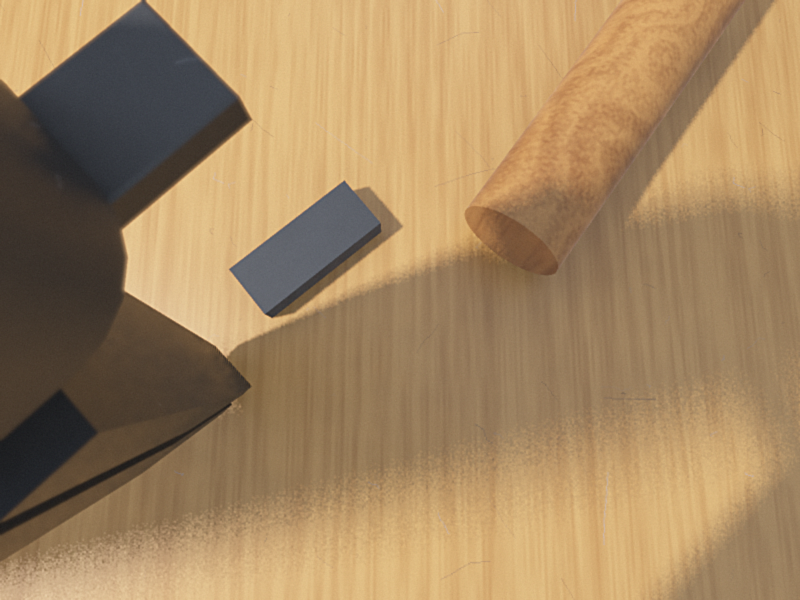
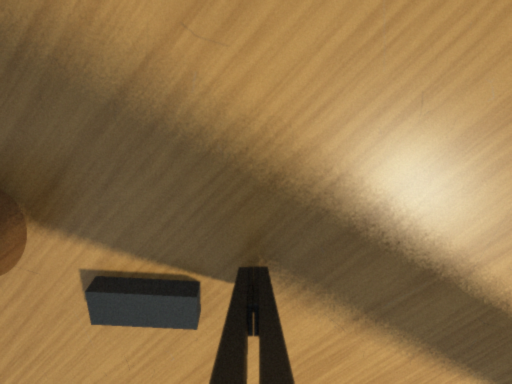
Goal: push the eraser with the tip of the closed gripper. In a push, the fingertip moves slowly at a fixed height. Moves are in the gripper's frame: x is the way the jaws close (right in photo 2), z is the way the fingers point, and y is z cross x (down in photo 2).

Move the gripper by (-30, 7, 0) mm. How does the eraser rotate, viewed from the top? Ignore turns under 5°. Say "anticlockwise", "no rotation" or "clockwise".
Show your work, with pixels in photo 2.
The push goes from (253, 280) to (191, 291).
In photo 2, it goes mostly left.
The center of mass is at (146, 302).
The push's line passes through the center of mass.
Pushing left, through the center of mass, slides it with almost no turn.
Answer: no rotation
